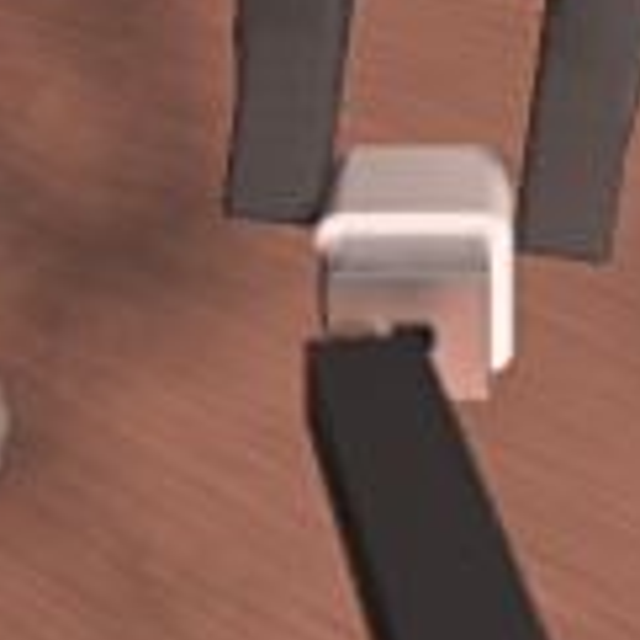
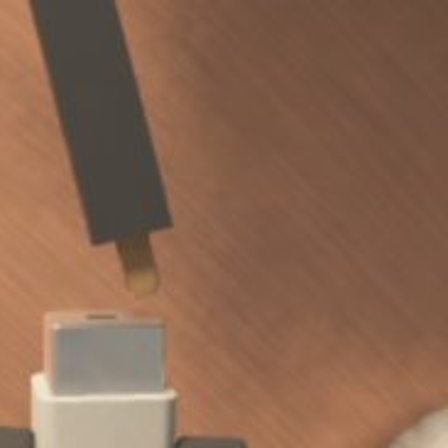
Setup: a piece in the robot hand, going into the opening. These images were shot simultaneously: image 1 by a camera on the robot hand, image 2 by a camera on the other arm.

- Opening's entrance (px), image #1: (409, 338)
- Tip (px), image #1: (345, 328)
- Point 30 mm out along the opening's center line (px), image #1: (385, 542)
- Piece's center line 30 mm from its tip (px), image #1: (425, 552)
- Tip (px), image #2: (146, 296)
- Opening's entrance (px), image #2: (102, 316)
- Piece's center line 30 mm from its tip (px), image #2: (81, 42)
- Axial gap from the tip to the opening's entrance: 2.7 mm
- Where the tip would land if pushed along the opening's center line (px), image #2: (145, 319)
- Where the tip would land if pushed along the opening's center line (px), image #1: (348, 313)
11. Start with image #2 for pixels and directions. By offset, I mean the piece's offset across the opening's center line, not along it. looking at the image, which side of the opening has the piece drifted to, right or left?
right
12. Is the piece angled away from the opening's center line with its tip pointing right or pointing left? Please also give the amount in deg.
Right, 15 degrees
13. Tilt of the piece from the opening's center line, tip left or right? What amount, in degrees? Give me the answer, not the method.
Right, 15 degrees
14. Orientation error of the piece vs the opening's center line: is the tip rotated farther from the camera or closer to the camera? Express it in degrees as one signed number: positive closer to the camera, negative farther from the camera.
1
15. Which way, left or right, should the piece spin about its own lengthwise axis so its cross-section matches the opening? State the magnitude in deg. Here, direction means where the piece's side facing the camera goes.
Unclear from this view: probably between 8 degrees left and 21 degrees right. I'd look again from closer, or from another side.
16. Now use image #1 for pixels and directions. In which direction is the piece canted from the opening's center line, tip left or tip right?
Left
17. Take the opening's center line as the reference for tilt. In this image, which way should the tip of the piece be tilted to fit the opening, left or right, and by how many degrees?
Right, 15 degrees
